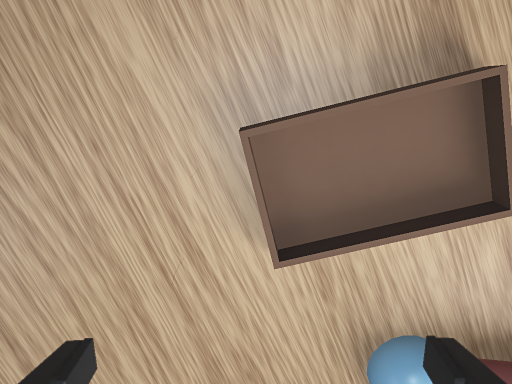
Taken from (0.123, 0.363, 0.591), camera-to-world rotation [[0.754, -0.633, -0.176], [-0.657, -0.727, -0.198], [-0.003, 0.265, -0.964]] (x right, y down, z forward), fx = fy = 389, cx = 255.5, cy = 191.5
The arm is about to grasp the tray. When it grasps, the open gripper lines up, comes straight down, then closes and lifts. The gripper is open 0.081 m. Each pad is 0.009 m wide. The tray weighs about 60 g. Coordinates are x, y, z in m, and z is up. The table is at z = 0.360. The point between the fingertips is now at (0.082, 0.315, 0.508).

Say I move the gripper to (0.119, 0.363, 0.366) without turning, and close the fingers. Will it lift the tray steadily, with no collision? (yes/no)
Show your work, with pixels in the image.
Open fingertips: (180, 92) and (325, 90)
Their height above the table: 0.006 m
Way in: clear.
Between the pads: nothing. They close 0.005 m to the side of it.
Answer: no
